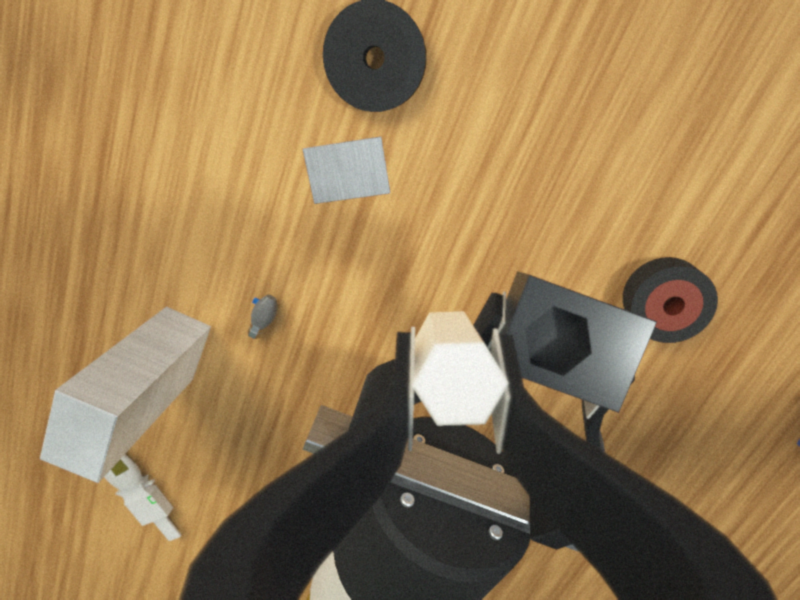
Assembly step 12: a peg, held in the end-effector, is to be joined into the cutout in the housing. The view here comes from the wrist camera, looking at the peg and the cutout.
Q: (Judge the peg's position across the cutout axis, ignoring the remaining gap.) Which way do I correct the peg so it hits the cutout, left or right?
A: right
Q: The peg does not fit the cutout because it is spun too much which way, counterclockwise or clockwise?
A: counterclockwise
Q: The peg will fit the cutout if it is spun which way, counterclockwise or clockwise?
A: clockwise
